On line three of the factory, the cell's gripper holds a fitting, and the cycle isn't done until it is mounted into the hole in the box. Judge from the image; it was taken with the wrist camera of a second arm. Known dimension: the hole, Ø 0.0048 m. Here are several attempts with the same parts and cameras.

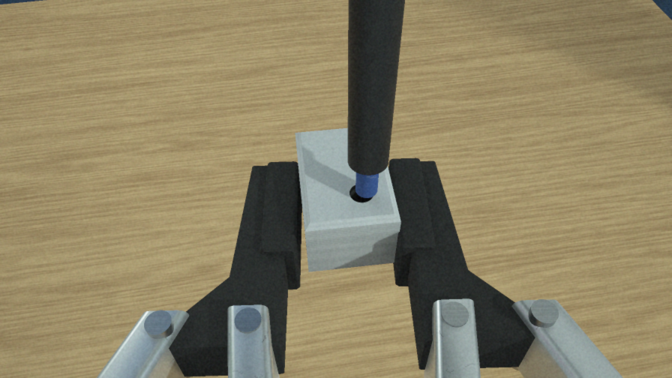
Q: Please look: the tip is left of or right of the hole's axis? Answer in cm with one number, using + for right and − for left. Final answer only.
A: 0.09
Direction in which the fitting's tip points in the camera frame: [0.00, 0.70, 0.72]
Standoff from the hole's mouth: 0.16 cm

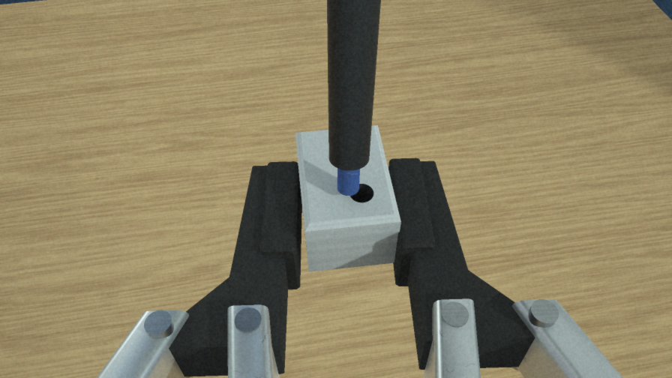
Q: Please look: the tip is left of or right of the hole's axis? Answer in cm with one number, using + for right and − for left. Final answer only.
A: -0.26
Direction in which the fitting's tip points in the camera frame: [-0.01, 0.74, 0.67]
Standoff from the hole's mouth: 0.14 cm

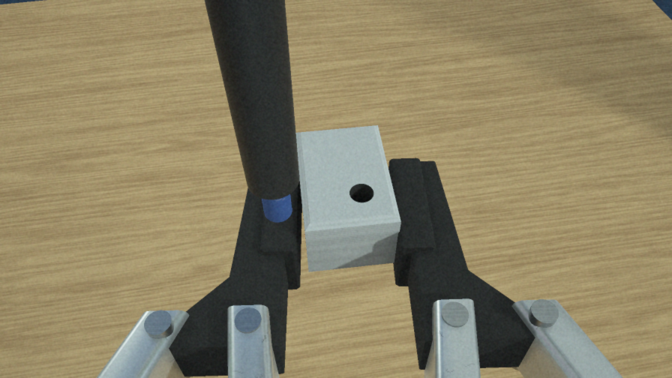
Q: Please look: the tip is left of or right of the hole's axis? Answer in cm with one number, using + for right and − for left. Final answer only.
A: -1.44
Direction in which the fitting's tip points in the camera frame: [0.01, 0.63, 0.78]
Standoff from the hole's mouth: 1.64 cm
